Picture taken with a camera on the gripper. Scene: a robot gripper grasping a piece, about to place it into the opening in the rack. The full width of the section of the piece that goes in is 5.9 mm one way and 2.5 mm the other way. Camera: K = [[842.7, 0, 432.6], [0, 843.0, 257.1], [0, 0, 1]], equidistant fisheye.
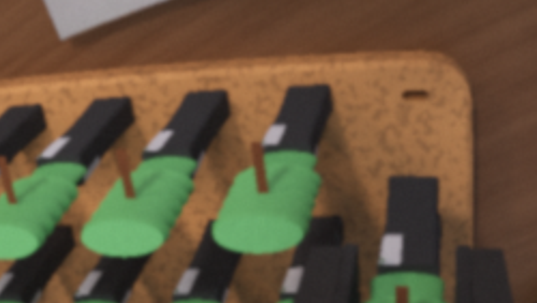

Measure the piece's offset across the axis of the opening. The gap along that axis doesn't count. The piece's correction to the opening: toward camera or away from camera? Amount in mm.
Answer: Toward camera, 10.0 mm.

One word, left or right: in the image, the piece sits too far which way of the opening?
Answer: right

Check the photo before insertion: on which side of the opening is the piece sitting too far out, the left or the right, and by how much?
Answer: The right, 1.0 mm

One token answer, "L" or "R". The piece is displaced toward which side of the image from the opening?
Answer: R
